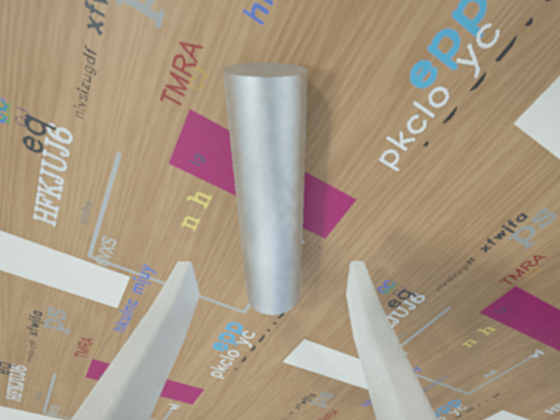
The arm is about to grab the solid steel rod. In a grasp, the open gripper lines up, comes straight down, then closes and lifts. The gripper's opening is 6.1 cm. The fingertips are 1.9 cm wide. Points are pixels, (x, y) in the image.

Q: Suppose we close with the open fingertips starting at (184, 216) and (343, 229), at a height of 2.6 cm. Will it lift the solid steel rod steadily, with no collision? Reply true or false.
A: false
